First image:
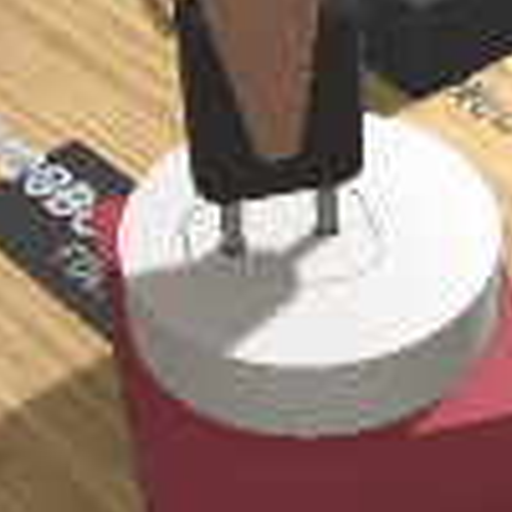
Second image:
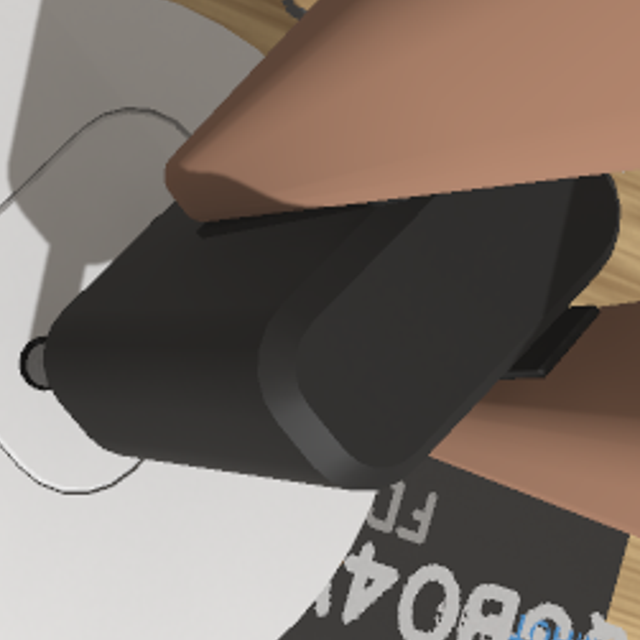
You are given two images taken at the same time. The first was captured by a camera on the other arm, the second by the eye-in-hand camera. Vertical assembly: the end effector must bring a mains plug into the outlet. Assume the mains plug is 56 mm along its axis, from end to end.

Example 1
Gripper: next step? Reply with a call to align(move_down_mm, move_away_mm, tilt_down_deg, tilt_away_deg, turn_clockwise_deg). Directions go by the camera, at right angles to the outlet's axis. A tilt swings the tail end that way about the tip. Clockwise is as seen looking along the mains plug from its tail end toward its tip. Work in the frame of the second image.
align(-0.1, 0.1, 0, 0, 0)
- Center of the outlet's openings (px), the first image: [280, 237]
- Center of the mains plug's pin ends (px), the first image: [281, 236]
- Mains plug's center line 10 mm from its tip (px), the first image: [278, 198]
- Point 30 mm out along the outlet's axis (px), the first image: [273, 118]
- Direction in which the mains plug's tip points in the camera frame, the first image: [-0.01, 0.76, 0.65]
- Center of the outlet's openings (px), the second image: [108, 300]
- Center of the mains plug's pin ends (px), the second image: [108, 301]
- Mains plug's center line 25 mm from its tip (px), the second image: [234, 296]
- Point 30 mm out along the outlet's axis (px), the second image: [263, 294]
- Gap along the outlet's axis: 0.1 mm
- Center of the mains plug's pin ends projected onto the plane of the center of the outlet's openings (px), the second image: [107, 301]
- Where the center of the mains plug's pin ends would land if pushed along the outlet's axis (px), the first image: [281, 236]
